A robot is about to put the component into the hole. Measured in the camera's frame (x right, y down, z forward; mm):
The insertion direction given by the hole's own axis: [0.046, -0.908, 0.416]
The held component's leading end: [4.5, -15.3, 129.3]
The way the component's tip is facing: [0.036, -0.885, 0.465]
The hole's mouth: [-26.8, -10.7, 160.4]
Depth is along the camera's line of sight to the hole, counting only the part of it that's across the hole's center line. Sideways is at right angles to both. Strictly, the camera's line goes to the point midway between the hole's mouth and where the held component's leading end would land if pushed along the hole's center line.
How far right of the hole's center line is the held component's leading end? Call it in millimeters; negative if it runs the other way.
28
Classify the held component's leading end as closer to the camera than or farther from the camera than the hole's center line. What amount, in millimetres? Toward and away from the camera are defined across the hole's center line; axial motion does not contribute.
Closer, 34 mm
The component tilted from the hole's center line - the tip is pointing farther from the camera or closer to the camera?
Farther
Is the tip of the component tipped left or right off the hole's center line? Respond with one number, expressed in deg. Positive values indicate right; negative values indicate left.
0
